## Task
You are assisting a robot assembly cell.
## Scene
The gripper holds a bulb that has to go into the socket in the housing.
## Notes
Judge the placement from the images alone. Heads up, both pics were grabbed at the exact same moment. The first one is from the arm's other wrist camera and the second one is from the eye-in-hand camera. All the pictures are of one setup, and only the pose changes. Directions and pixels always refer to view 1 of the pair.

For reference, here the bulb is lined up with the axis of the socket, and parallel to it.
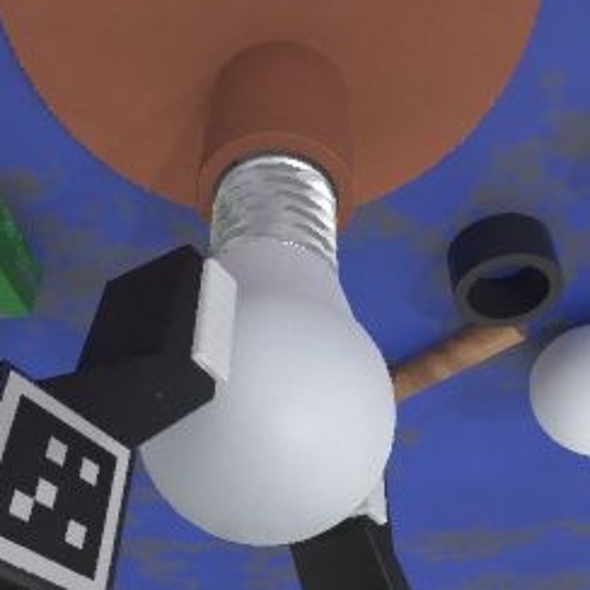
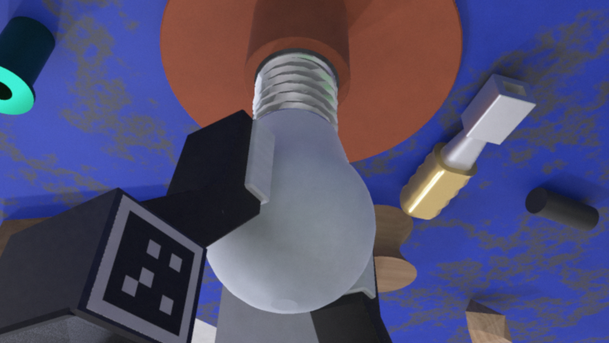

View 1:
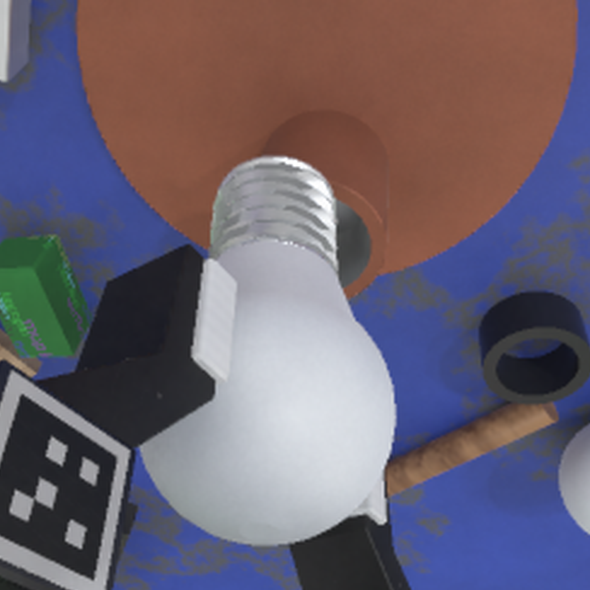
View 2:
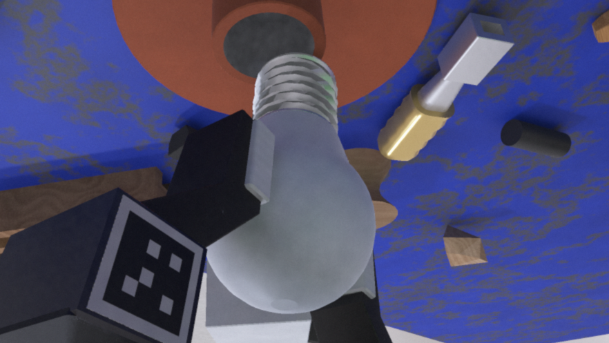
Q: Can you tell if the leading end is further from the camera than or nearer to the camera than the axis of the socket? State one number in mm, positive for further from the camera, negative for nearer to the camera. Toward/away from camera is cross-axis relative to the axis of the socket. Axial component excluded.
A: -11.2

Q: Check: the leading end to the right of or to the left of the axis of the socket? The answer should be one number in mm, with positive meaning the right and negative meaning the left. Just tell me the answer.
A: -9.7
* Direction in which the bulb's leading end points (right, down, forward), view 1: [0.04, -0.79, 0.62]

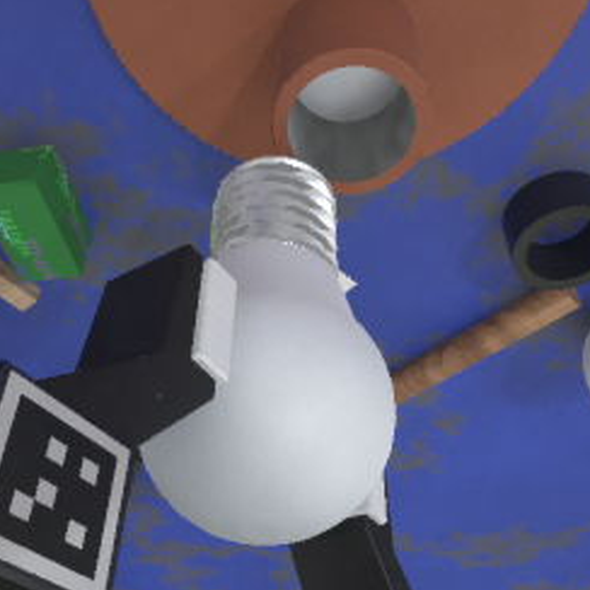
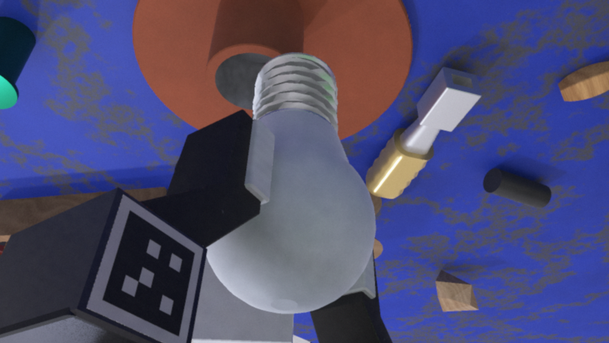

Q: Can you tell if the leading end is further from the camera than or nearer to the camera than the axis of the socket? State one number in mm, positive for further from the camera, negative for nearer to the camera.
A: 10.4

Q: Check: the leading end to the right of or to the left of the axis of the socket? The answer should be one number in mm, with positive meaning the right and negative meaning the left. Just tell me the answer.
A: -16.0
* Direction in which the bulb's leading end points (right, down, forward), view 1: [0.04, -0.79, 0.62]

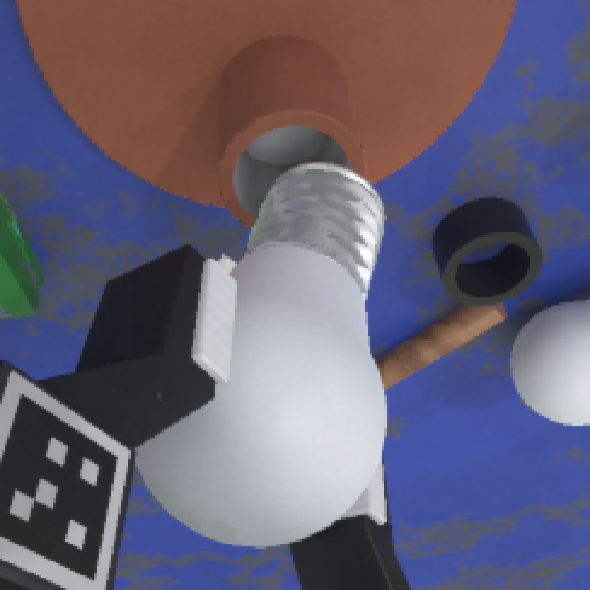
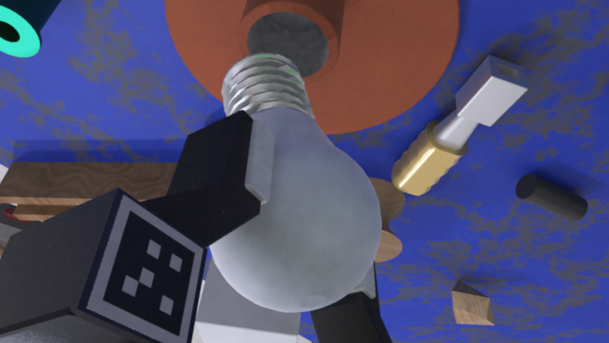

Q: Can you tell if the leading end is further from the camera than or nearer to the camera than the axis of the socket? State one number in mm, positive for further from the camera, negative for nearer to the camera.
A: -1.7

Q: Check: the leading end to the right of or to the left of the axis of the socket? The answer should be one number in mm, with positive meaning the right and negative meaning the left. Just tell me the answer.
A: 6.4
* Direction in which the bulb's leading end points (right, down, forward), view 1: [0.26, -0.76, 0.59]
